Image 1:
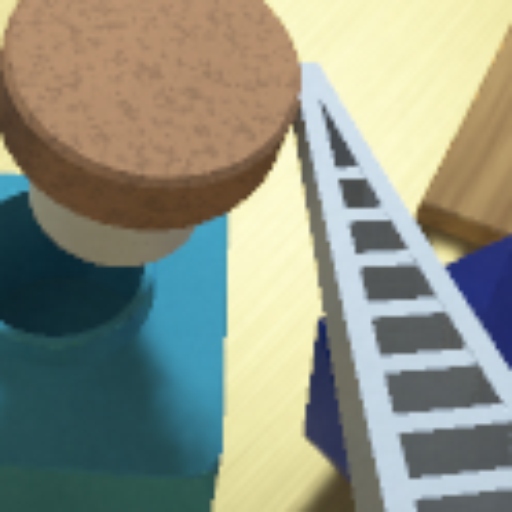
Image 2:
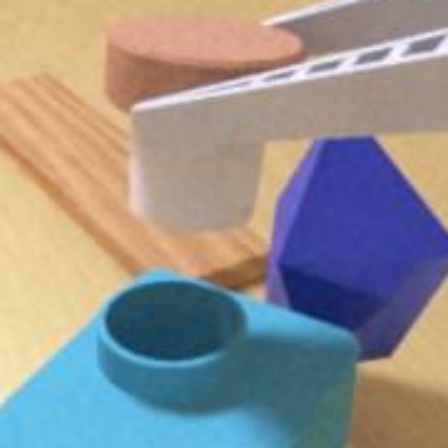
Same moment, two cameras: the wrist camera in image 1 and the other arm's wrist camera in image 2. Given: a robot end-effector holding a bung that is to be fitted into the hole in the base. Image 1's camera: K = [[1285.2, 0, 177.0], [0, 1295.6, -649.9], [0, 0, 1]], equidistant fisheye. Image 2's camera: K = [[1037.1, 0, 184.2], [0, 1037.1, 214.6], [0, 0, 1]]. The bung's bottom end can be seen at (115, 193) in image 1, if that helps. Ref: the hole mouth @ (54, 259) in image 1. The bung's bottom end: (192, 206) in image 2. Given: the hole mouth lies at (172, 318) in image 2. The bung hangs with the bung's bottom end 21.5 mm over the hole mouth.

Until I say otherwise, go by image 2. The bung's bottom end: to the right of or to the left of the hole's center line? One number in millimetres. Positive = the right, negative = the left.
3.6
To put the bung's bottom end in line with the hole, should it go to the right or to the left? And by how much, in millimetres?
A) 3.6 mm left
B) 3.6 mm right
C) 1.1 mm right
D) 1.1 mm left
A
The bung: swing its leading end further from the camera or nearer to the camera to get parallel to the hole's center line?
further
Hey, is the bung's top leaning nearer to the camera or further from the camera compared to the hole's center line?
further
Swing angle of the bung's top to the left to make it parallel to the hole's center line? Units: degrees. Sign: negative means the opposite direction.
3
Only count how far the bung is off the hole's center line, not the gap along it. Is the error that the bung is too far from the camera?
Yes
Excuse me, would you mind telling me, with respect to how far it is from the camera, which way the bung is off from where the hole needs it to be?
Too far from the camera
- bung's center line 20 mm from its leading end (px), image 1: (136, 120)
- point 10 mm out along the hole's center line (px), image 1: (51, 230)
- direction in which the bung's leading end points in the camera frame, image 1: [-0.17, 0.91, 0.37]
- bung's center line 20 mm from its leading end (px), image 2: (200, 111)
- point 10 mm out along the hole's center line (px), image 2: (172, 278)
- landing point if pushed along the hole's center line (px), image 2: (189, 294)
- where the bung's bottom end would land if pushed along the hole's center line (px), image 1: (117, 258)
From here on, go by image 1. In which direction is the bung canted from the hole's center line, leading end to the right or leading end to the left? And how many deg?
8 deg left
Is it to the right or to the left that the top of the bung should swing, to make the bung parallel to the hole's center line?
left
